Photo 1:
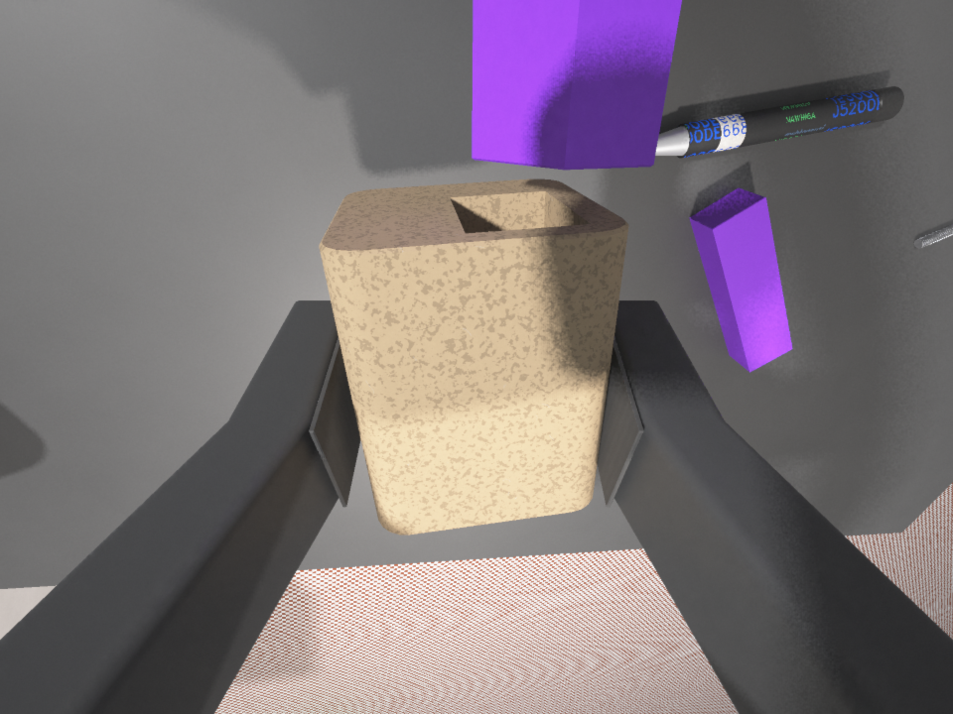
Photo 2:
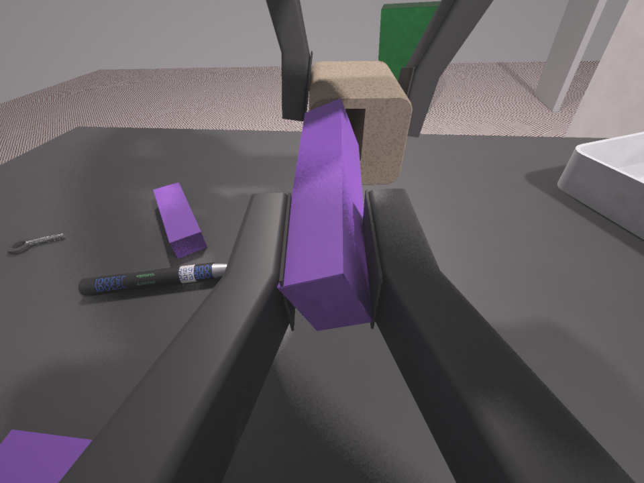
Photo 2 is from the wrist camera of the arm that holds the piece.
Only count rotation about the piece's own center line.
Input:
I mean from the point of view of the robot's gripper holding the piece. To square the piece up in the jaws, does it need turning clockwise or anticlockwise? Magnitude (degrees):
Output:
21° clockwise

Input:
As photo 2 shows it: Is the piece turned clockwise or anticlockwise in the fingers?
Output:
anticlockwise
